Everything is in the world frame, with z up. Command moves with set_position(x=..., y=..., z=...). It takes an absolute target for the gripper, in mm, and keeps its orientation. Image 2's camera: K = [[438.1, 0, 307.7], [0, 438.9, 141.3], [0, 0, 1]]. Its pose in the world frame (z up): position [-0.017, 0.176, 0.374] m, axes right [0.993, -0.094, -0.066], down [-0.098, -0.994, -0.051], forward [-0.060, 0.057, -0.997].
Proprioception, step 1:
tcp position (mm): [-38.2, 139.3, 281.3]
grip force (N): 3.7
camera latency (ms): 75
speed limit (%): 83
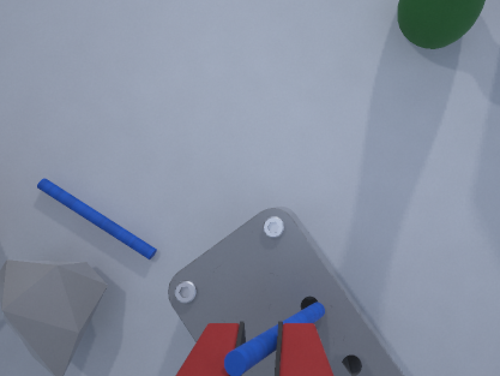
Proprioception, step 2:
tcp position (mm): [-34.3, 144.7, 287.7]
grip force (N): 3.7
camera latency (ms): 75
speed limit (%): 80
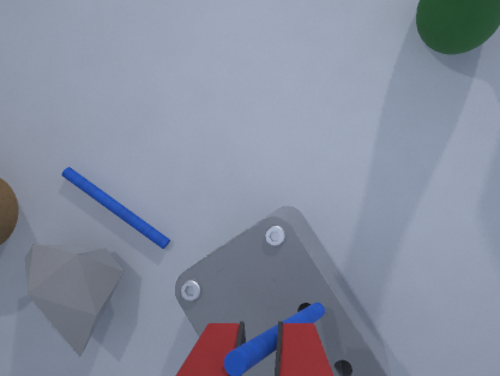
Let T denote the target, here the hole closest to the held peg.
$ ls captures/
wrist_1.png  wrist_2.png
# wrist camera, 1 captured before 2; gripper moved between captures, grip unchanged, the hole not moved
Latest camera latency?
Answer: 75 ms
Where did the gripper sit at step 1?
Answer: [-38.2, 139.3, 281.3]
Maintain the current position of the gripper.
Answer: set_position(x=-34.3, y=144.7, z=287.7)
